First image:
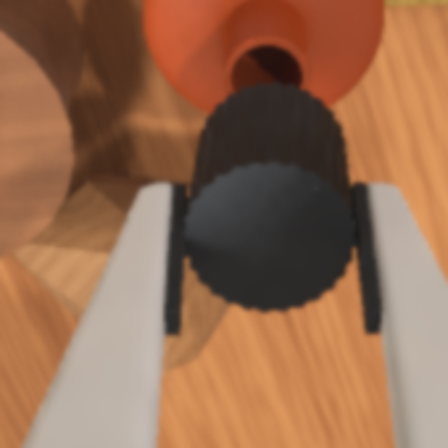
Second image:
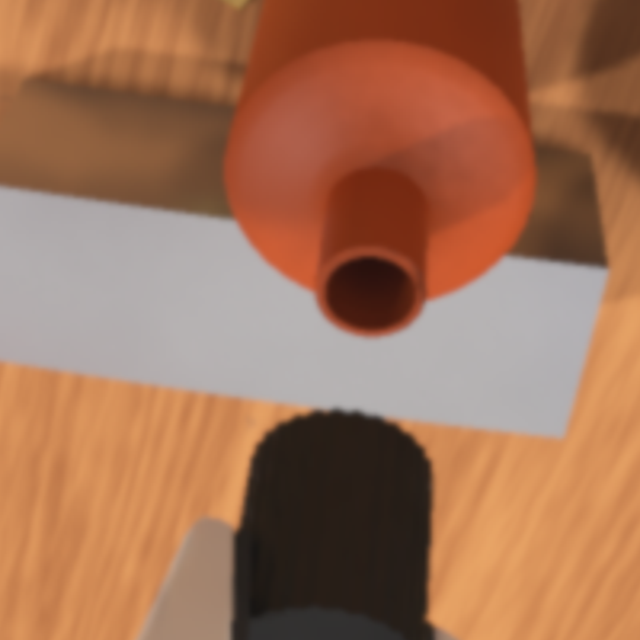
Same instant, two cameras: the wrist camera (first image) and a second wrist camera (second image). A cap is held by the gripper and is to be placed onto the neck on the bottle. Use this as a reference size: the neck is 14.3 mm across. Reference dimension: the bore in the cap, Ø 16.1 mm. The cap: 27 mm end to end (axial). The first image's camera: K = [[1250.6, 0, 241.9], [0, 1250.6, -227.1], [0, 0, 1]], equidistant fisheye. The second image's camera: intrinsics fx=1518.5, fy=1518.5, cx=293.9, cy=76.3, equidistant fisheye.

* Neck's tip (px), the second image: (370, 294)
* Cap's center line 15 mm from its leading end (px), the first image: (270, 196)
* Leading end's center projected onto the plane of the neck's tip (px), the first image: (268, 62)
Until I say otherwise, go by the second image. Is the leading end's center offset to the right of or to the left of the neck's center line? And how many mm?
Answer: 1.5 mm left
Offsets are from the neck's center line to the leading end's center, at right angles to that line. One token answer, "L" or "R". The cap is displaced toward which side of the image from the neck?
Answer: L
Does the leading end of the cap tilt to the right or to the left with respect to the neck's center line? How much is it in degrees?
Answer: 0°
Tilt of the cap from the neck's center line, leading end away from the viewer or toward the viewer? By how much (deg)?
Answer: 4° toward
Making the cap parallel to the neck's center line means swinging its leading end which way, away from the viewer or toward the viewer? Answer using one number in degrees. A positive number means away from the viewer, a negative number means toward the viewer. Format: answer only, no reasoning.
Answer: 4
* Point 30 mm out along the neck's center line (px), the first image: (270, 163)
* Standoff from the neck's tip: 31.5 mm
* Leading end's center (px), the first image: (272, 150)
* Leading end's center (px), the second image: (341, 474)
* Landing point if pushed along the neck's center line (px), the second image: (357, 307)
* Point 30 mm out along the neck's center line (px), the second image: (357, 451)
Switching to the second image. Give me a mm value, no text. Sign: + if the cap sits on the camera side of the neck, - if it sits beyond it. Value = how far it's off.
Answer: -2.3
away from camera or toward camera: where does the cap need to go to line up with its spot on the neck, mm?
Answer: toward camera, 2.3 mm
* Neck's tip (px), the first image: (266, 77)
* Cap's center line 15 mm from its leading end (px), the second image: (330, 577)
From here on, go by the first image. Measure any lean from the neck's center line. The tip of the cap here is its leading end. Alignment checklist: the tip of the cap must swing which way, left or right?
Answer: left
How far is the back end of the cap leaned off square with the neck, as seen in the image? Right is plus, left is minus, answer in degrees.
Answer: -2°
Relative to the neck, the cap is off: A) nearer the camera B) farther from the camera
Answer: A
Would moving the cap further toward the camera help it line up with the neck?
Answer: No
